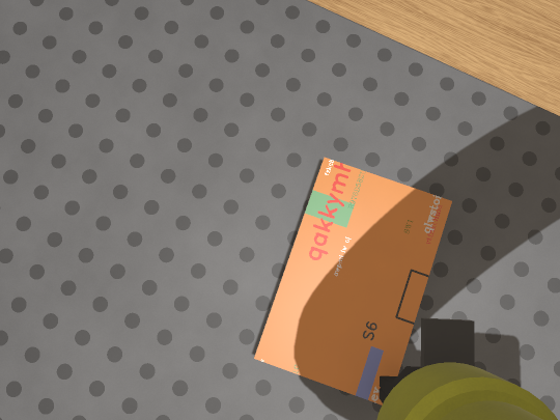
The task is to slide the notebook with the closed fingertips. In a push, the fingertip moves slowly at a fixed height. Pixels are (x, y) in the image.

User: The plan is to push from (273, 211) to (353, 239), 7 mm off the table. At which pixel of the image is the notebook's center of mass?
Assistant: (353, 278)

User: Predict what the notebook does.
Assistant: It slides, and turns clockwise by about 20° (seen from above).
